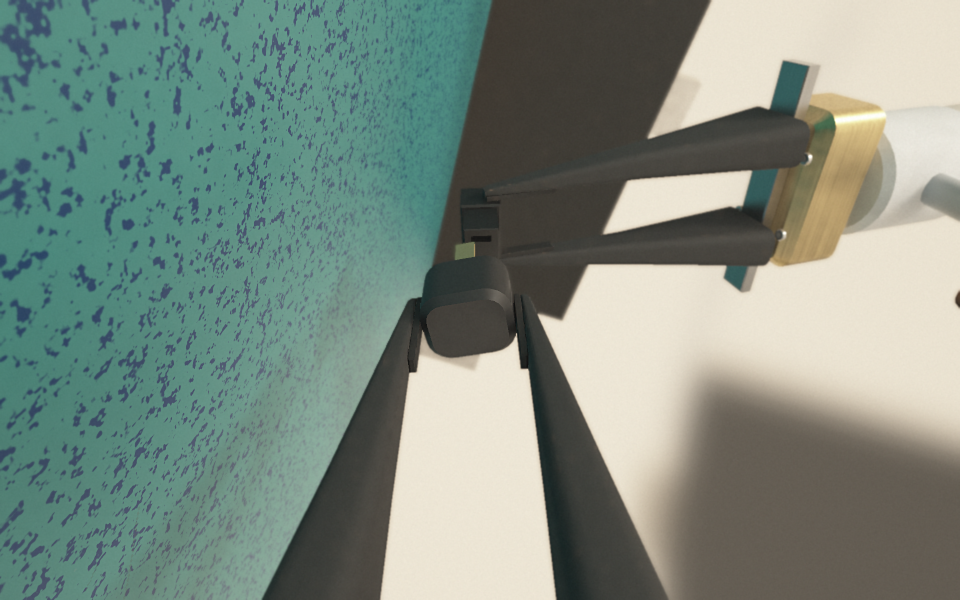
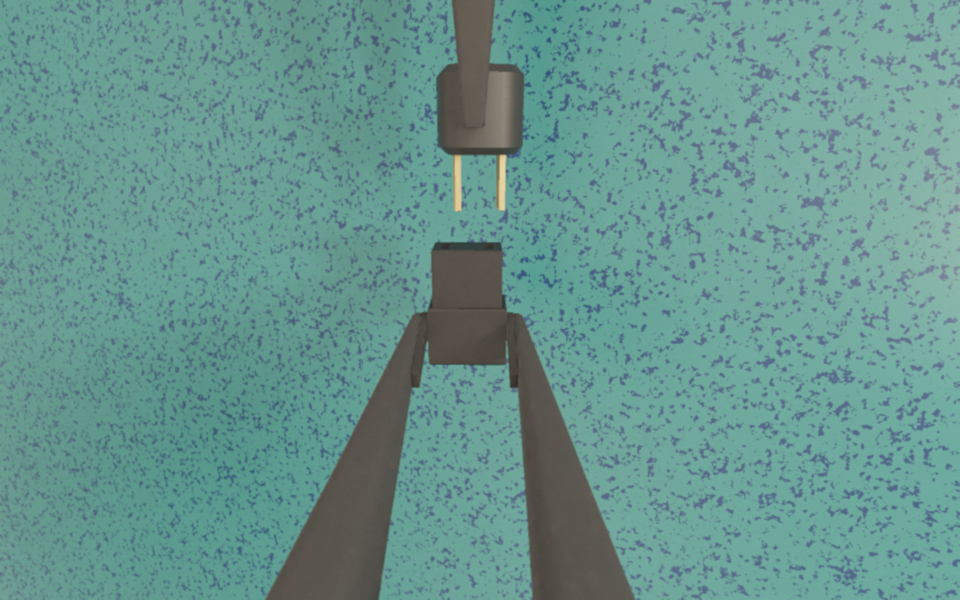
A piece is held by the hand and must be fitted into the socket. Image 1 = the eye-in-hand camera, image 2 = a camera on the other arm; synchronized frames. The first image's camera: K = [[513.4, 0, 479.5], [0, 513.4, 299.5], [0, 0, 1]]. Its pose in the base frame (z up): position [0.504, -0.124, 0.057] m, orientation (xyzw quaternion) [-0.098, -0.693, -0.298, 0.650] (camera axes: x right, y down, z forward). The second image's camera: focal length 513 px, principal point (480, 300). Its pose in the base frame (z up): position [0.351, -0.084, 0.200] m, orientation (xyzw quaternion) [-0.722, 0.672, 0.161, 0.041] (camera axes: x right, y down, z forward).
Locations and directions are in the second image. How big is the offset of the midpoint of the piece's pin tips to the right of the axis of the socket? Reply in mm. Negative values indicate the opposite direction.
3
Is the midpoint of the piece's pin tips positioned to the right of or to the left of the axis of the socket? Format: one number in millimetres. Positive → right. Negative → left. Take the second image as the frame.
3
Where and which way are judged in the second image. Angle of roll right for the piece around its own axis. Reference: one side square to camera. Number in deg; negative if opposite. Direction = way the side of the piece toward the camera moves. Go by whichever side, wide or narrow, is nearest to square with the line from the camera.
8
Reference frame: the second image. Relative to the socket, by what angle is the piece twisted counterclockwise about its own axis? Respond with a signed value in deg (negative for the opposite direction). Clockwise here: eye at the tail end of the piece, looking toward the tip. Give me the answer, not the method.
9
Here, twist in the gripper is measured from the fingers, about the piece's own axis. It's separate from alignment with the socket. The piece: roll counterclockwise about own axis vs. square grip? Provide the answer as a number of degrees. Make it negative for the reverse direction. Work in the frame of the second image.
9
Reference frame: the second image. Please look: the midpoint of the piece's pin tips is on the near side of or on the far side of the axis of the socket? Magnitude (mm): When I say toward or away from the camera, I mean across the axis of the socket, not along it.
Far side, 4 mm
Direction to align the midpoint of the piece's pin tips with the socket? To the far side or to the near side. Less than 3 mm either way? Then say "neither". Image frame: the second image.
Near side
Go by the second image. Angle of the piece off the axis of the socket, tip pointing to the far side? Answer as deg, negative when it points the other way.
0
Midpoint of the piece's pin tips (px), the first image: (469, 261)
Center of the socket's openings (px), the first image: (481, 254)
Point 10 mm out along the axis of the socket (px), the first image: (482, 269)
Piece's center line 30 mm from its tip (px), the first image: (468, 312)
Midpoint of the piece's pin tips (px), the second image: (478, 209)
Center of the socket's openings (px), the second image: (467, 246)
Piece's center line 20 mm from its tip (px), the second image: (478, 138)
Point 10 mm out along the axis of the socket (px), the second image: (467, 211)
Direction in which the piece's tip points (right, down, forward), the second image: [0.00, 0.95, 0.32]
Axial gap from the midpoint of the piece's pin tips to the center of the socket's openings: 10 mm
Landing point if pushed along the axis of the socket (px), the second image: (478, 243)
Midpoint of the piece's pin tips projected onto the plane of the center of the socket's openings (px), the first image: (469, 247)
